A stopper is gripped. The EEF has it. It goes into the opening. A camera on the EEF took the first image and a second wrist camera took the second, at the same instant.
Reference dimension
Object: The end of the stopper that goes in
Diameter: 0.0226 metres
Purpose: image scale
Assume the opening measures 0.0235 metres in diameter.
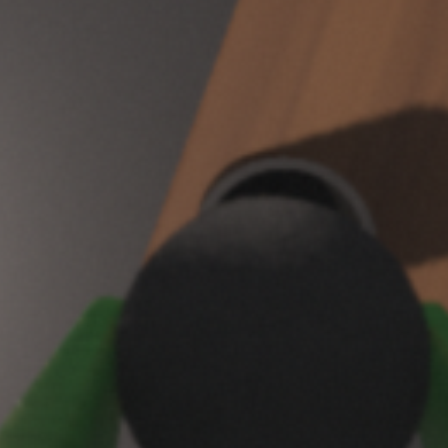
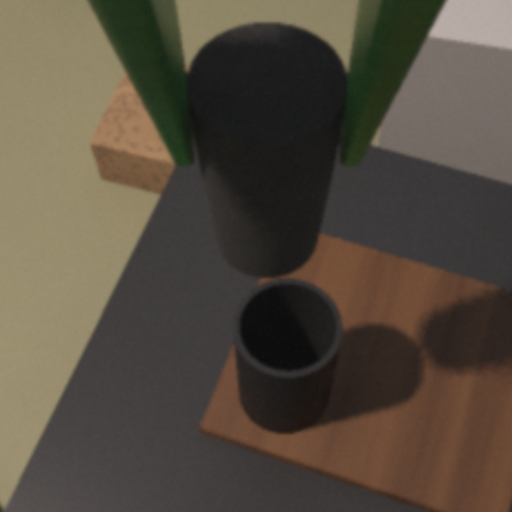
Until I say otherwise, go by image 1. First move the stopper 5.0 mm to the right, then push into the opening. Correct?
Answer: Yes. It's already straight, so go ahead.
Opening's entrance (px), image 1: (284, 251)
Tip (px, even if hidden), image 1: (257, 292)
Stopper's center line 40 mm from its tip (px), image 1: (272, 356)
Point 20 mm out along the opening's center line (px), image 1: (291, 268)
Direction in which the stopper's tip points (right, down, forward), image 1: [0.01, 0.09, 1.00]
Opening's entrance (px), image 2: (287, 326)
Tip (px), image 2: (267, 234)
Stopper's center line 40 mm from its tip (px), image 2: (267, 85)
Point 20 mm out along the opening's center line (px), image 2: (289, 286)
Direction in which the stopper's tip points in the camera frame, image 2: [0.00, 0.44, 0.90]
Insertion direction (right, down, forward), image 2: [0.00, 0.42, 0.91]
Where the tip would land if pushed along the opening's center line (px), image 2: (267, 326)
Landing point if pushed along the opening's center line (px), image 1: (249, 251)
